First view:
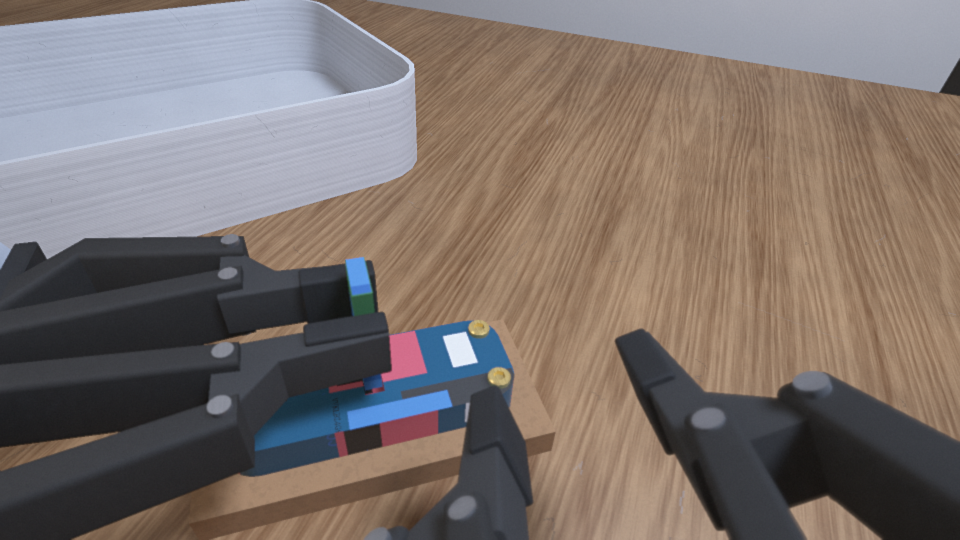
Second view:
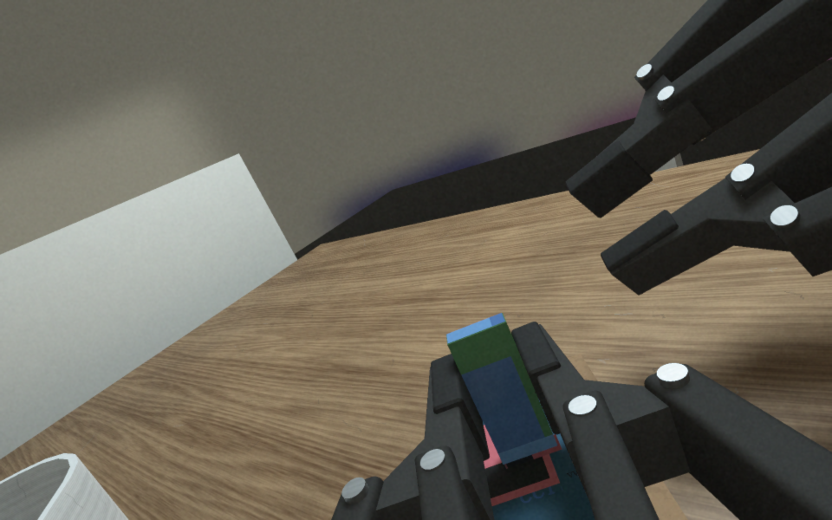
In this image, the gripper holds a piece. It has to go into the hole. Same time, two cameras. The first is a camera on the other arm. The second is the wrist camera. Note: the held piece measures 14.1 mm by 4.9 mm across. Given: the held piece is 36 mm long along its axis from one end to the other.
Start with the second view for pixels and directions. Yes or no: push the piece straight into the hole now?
Yes. It's lined up and straight, so slide it straight in.
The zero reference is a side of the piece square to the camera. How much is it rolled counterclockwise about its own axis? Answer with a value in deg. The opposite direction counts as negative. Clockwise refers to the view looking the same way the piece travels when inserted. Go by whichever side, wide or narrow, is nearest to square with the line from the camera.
-4
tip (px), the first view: (370, 369)
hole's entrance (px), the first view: (371, 373)
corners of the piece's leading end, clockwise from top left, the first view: (358, 353), (374, 350), (382, 387), (365, 390)
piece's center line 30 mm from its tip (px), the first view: (360, 294)
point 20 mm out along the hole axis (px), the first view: (365, 324)
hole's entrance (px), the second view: (530, 451)
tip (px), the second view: (528, 448)
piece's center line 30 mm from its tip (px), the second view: (485, 350)
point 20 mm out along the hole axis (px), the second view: (502, 388)
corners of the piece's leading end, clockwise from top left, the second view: (499, 451), (552, 432), (558, 446), (503, 465)
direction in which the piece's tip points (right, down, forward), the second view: [0.40, 0.87, 0.29]
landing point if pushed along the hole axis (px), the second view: (529, 452)
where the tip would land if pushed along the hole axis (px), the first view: (370, 372)
